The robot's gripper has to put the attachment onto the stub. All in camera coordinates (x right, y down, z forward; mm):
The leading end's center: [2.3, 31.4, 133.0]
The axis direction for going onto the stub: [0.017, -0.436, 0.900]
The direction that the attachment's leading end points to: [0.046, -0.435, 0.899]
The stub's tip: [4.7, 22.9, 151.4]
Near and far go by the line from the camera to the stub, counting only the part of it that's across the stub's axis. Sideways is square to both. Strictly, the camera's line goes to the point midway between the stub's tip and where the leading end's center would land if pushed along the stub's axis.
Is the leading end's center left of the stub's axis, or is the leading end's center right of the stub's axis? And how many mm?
2 mm left
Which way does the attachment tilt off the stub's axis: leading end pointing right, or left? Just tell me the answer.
Right
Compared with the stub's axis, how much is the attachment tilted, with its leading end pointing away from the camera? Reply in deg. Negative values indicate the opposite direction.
0.1
